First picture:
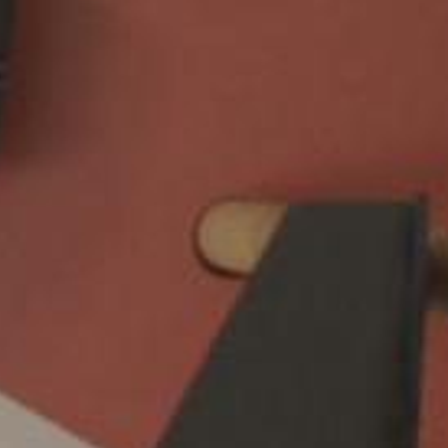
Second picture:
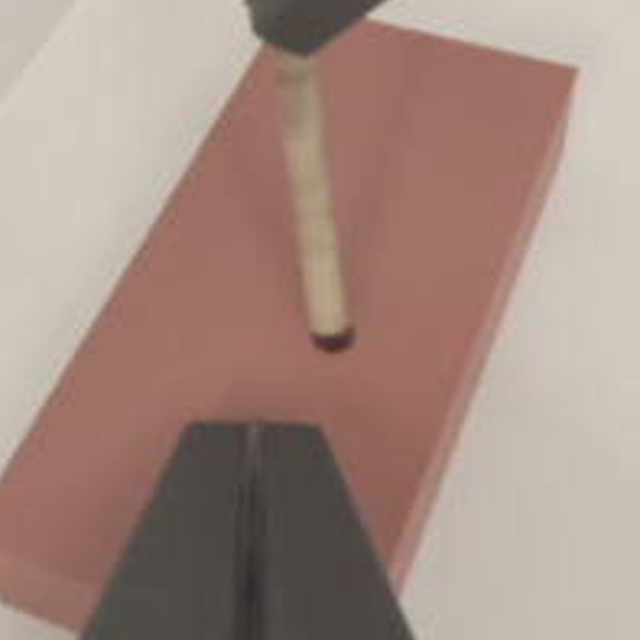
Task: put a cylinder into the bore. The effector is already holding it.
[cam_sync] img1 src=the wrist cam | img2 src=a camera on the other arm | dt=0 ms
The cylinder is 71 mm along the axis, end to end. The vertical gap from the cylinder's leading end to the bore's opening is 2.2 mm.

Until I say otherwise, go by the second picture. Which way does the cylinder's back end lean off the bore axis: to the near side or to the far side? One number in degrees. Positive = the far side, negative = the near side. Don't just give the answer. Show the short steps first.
If it were straight, the cylinder would be seen about 35° from end-on
It's seen about 59° from end-on
Its back end leans 59 - 35 = 24° to the far side, so its tip points to the near side
=> 24
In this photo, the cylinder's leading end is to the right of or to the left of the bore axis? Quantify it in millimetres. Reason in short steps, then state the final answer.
Tip at [328, 325], bore at [333, 334]
Gap along the axis ≈ 2.2 mm
Pushed straight in, it lands at [328, 335]
Its miss has a component of 4.4 px left
Scale that way ≈ 8.16 px/mm
Offset = 4.4 / 8.16 = 0.5 mm
=> 0.5 mm left
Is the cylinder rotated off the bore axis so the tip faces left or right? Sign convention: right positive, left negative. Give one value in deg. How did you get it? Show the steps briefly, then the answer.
Tip at [328, 325]
30 mm back along its center line: [298, 93]
If it were straight, that would be at [322, 156]
The difference has a component of 23.8 px left
At about 9.39 px/mm, that's 23.8 / 9.39 = 2.5 mm
Its back end leans asin(2.5 / 30) = 5° that way, so its tip points right
=> 5
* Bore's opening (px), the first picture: [233, 238]
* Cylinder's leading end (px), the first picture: [230, 233]
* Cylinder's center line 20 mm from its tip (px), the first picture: [335, 252]
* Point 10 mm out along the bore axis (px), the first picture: [217, 254]
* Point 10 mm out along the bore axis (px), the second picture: [331, 285]
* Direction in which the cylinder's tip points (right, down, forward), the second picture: [0.13, 0.88, 0.46]
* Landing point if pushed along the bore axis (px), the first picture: [233, 230]
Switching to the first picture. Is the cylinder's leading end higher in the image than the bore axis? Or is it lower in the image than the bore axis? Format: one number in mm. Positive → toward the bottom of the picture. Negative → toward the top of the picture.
-0.5
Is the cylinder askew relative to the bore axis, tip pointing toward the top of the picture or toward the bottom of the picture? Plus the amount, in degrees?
2 degrees down
